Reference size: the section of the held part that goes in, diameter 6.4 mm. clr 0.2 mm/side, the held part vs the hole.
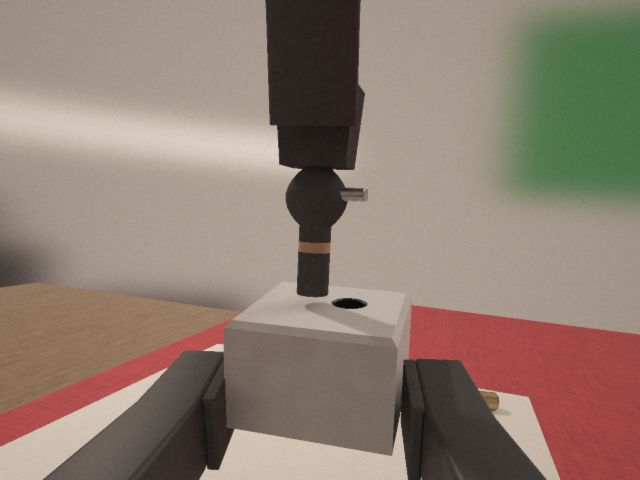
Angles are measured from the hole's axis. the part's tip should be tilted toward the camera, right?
no
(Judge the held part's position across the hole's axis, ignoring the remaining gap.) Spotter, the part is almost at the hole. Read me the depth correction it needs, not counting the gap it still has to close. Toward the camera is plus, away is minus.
-1.3 mm
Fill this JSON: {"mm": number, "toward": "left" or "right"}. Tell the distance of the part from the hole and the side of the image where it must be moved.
{"mm": 7.5, "toward": "right"}
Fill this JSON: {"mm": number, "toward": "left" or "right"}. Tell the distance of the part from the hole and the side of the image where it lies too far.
{"mm": 7.5, "toward": "left"}
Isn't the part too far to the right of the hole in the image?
No
